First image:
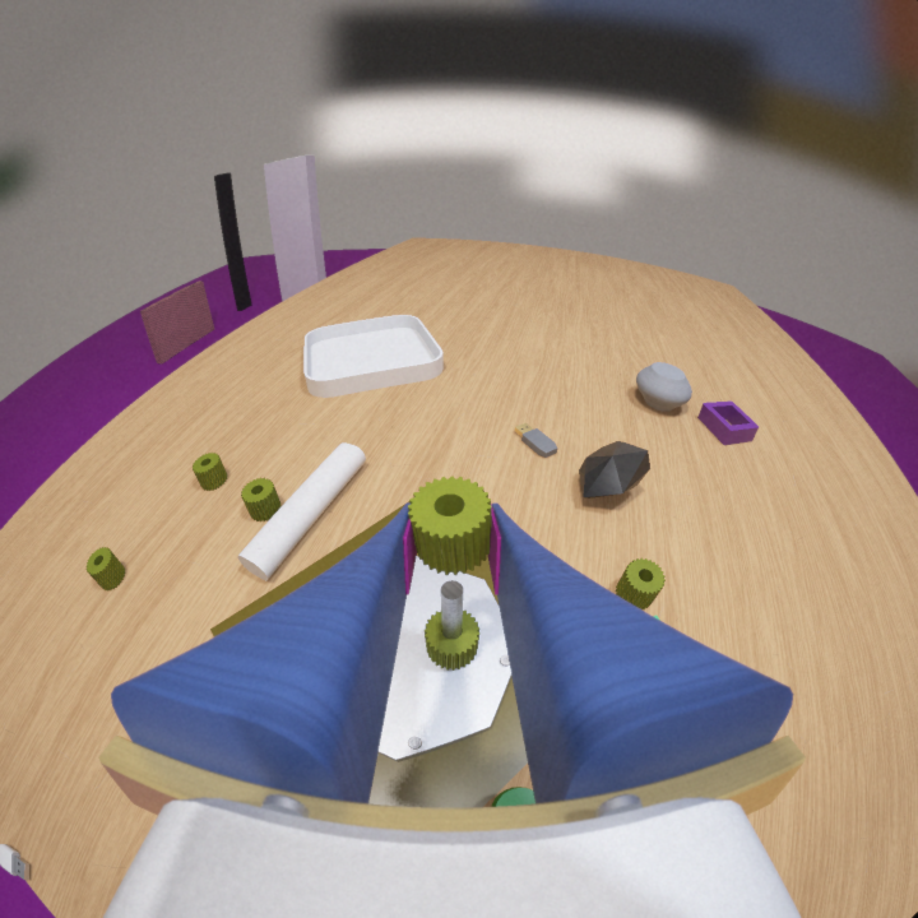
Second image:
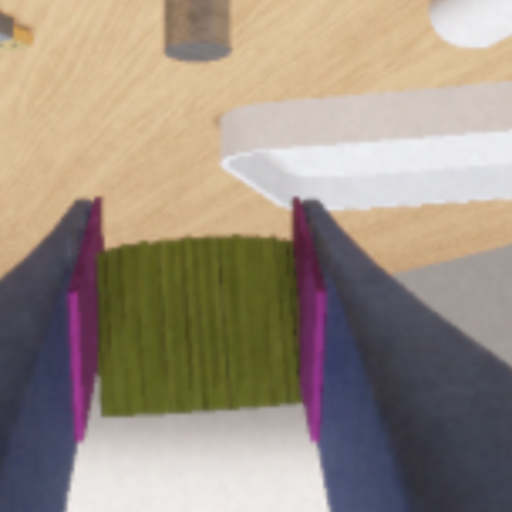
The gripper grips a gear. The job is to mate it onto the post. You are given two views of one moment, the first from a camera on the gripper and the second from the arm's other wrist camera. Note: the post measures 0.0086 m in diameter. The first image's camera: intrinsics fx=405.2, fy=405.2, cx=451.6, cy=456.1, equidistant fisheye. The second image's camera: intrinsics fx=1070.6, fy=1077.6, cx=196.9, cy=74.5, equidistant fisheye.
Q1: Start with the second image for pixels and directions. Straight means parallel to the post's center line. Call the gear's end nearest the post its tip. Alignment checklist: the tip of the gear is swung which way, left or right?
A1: left
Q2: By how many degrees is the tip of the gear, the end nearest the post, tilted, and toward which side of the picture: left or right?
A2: 4° to the left
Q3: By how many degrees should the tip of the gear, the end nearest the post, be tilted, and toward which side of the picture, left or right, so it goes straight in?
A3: 4° to the right
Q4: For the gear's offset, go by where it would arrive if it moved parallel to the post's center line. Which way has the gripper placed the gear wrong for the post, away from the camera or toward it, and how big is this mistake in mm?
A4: Away from the camera, 2.8 mm.
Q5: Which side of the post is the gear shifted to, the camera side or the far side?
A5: The far side, 2.8 mm.
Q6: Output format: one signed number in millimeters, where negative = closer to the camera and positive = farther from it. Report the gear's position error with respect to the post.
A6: 2.8
